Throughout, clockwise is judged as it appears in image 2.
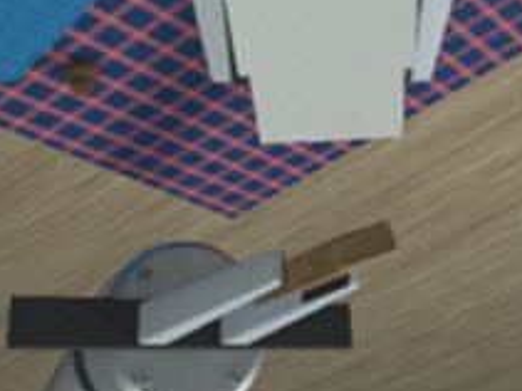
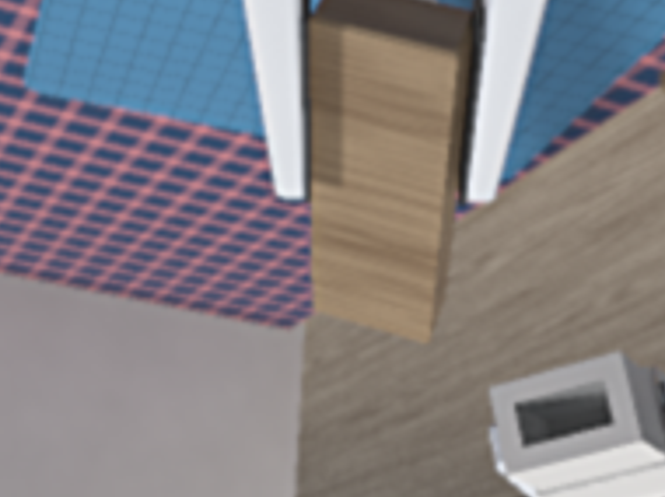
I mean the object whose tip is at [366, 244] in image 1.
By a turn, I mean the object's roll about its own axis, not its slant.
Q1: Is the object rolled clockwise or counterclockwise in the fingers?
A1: clockwise
